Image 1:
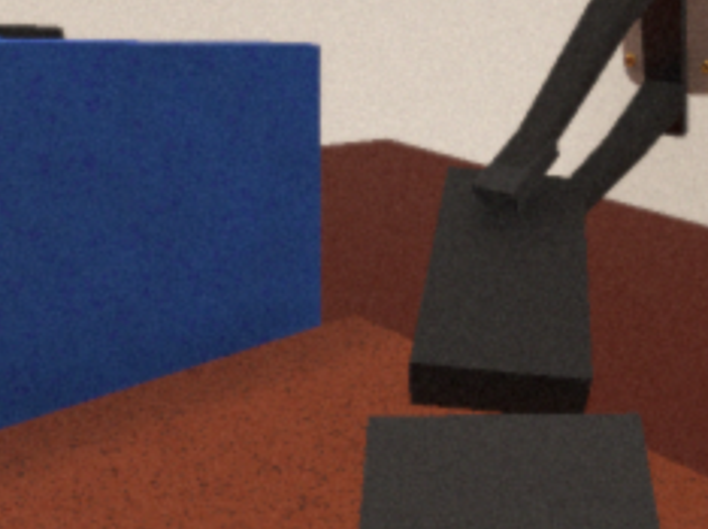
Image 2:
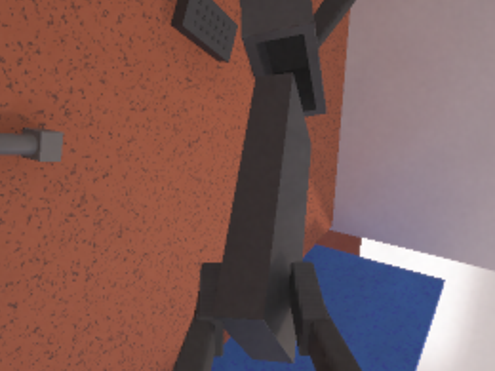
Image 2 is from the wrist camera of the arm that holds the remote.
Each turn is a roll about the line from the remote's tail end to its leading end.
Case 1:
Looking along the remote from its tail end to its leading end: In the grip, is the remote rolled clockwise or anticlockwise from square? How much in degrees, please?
Anticlockwise, 17°

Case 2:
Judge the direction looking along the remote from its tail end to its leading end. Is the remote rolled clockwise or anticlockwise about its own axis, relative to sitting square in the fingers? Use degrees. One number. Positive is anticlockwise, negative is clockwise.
17

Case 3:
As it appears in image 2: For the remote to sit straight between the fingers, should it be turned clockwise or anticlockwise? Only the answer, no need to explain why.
Clockwise

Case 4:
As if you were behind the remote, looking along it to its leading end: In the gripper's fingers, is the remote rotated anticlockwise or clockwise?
Anticlockwise
